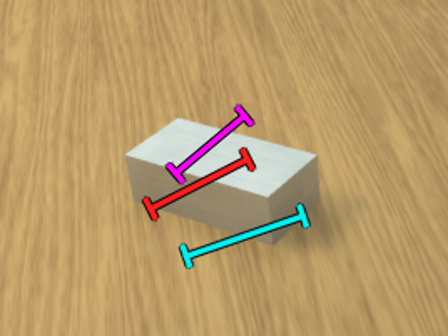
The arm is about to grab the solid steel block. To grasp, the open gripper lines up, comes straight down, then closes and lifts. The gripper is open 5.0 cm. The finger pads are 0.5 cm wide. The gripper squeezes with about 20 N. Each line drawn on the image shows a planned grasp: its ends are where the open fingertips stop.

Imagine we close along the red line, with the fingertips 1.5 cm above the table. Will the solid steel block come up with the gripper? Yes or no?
No
